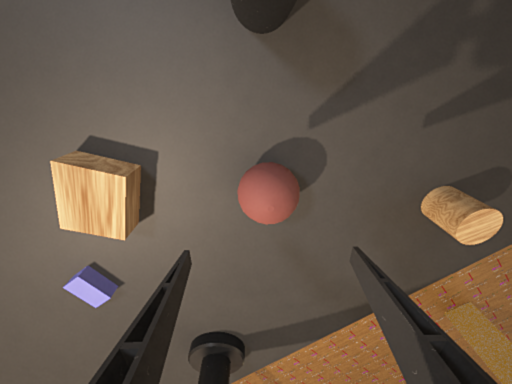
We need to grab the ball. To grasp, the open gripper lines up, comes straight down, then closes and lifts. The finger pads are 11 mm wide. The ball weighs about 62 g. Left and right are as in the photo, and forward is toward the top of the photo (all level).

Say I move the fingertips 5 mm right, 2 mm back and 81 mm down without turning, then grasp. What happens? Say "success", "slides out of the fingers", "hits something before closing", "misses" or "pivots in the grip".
success
